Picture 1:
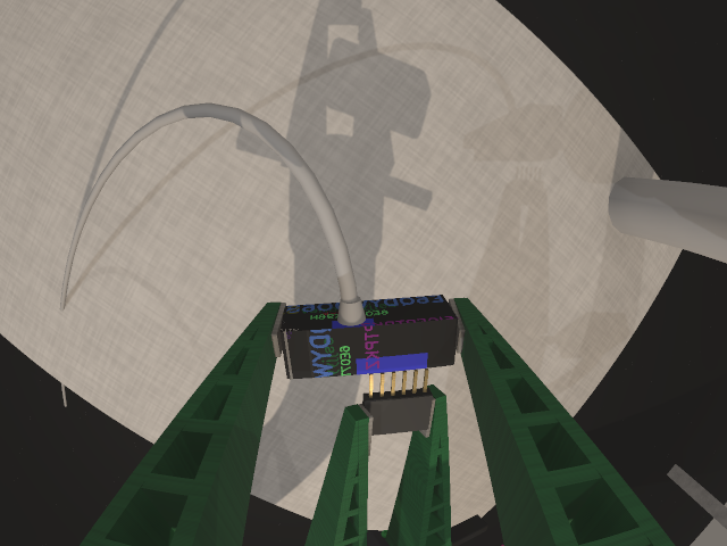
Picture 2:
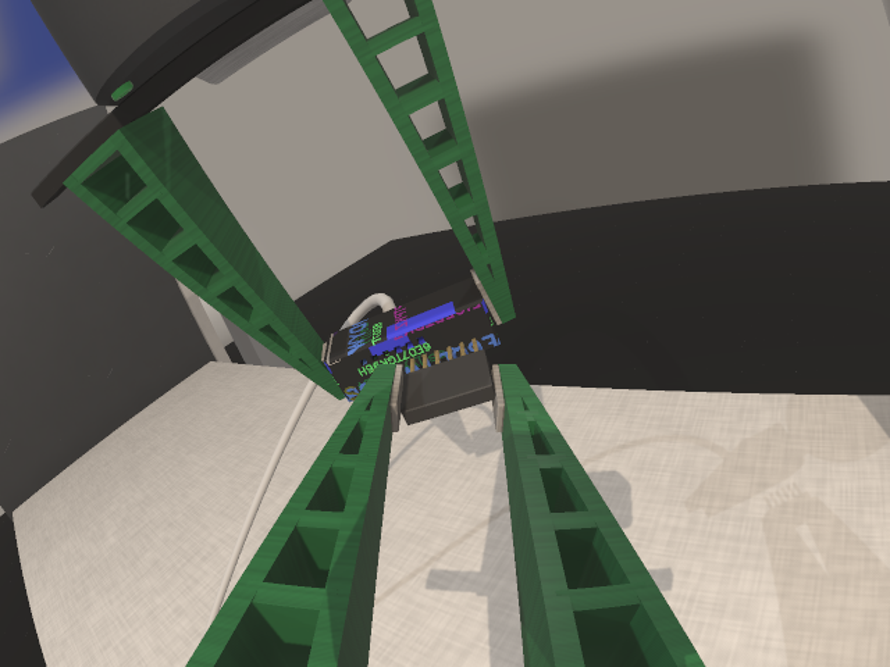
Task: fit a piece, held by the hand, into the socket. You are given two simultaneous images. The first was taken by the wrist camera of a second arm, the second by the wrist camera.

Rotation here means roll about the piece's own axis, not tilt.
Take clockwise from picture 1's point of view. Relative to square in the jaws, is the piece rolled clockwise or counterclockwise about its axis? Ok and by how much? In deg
19° clockwise

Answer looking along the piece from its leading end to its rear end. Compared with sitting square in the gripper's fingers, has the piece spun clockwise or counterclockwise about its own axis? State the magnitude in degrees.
19° clockwise

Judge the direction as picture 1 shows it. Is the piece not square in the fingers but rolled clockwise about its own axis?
Yes

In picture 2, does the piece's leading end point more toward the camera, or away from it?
Away
